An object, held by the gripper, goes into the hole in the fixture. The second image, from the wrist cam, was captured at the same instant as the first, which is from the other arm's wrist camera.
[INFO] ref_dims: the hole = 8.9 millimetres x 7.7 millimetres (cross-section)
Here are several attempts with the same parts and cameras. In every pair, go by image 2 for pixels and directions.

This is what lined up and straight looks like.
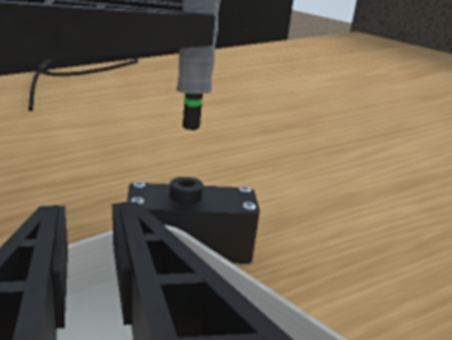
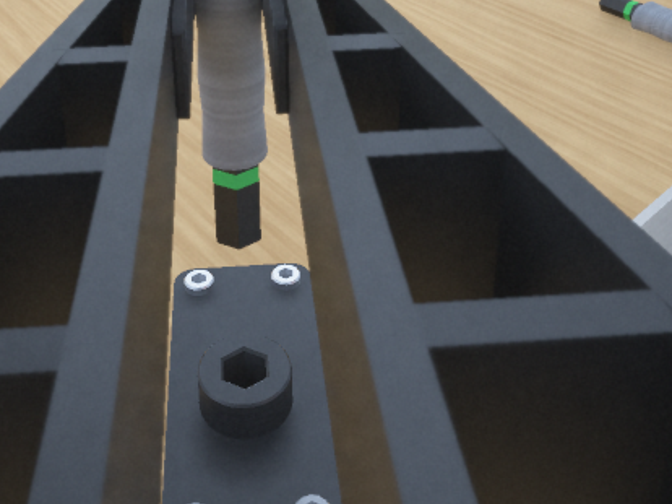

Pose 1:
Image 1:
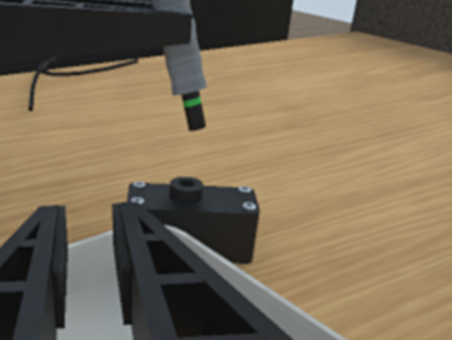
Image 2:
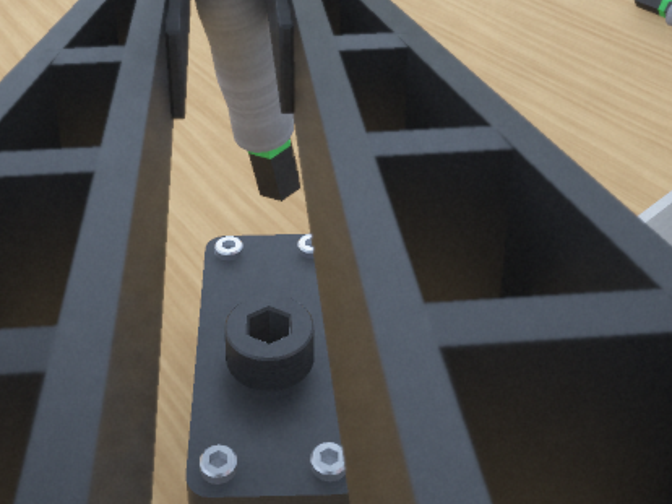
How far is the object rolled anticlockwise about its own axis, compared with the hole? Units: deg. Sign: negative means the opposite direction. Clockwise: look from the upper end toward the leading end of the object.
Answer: 3

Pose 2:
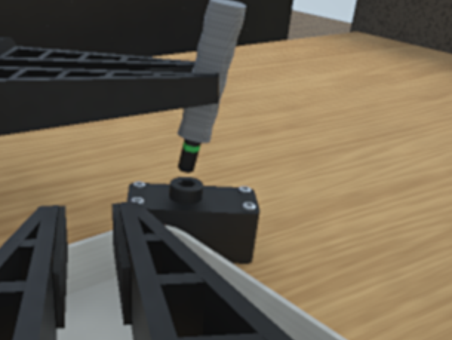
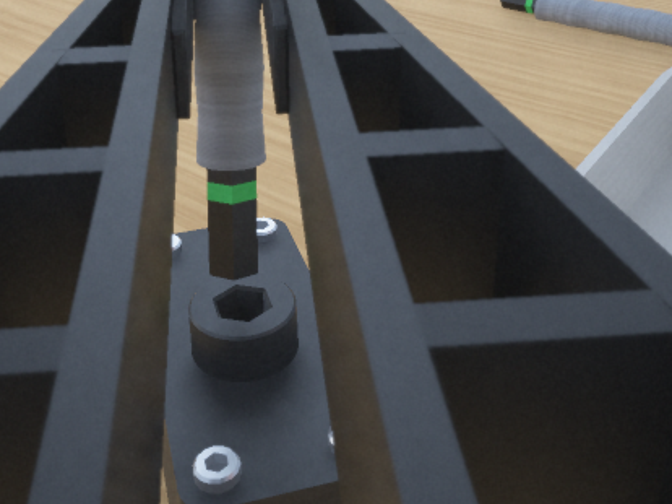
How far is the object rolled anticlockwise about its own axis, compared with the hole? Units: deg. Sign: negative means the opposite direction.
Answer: -10

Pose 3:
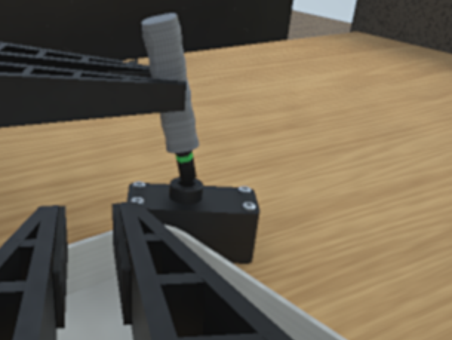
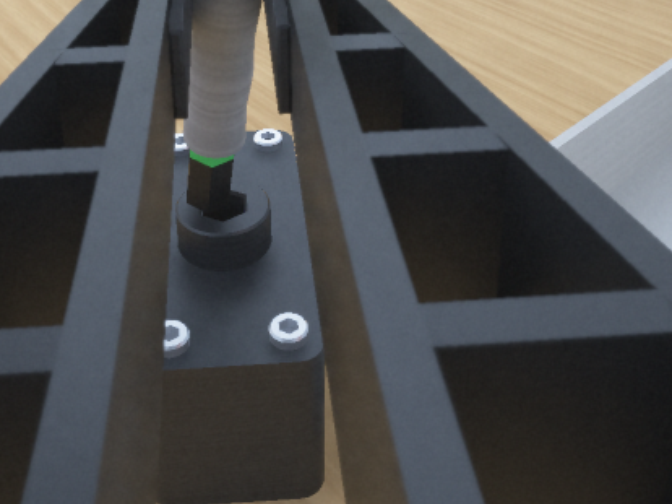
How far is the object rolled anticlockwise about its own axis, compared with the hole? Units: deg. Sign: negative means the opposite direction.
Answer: 0

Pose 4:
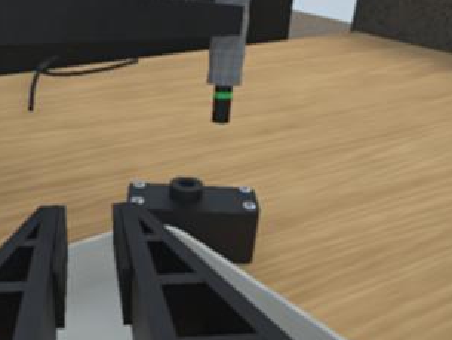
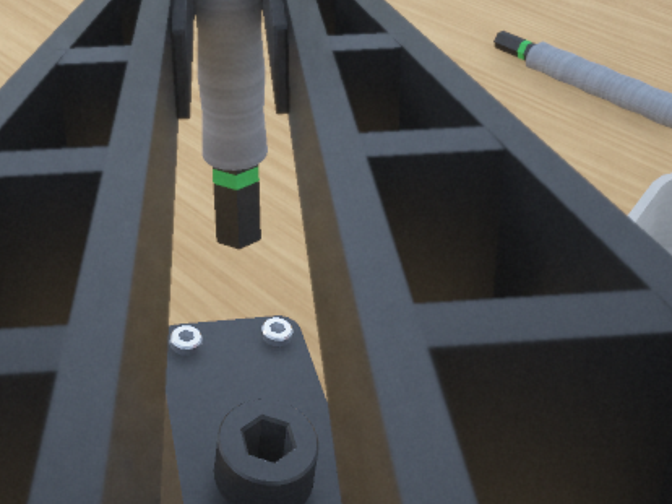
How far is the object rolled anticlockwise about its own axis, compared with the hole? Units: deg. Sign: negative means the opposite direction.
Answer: -10
